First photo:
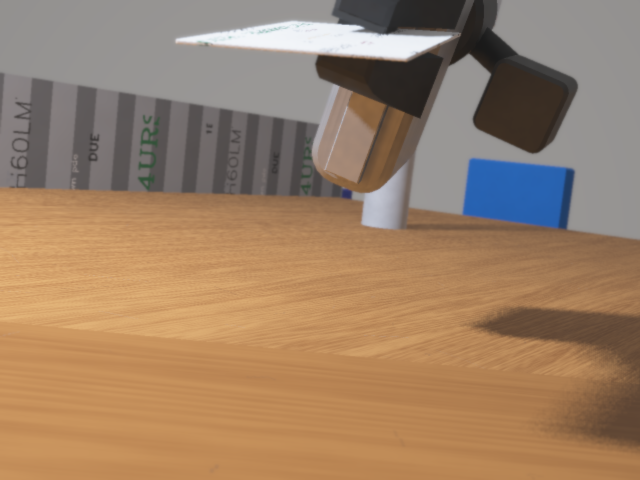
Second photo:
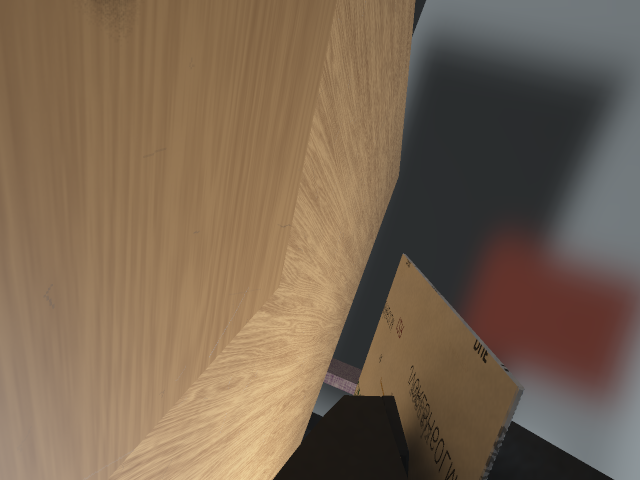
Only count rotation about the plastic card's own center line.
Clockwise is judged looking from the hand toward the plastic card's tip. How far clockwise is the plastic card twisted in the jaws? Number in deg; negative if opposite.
+16
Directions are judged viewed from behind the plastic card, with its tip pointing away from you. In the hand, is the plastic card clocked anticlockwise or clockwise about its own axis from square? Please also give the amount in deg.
Clockwise, 16 degrees
